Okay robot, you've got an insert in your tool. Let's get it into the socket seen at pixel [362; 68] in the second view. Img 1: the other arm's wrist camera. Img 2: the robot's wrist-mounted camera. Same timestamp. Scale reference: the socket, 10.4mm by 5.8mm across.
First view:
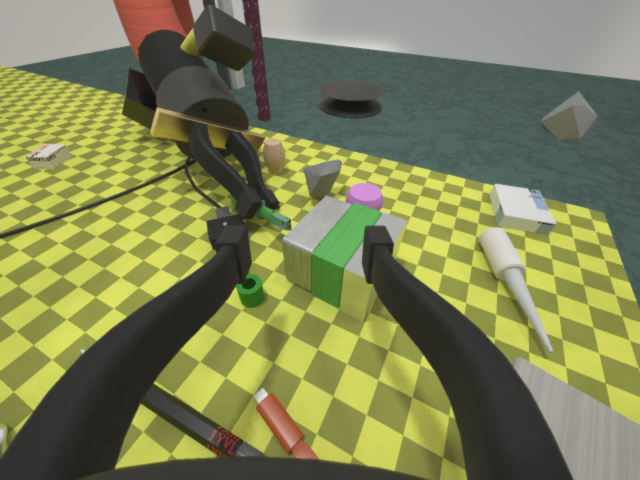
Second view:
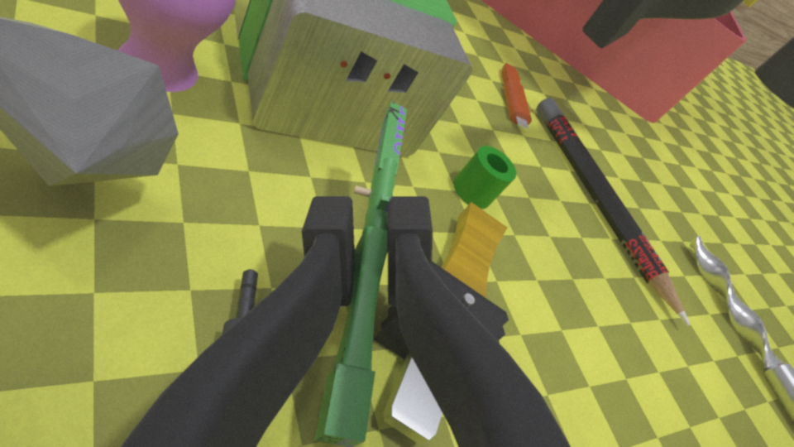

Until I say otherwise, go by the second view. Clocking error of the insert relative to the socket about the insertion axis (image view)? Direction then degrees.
CCW 13 deg

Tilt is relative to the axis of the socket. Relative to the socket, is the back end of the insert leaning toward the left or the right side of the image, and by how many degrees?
Toward the left side, 21 degrees

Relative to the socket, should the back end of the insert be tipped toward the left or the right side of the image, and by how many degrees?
Toward the right side, 21 degrees

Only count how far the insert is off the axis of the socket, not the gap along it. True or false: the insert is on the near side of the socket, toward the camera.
False

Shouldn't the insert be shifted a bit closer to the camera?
Yes

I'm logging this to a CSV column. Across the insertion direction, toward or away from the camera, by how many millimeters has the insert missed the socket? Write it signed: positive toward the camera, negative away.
-7.0

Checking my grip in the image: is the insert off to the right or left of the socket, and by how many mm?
Right, 4.8 mm
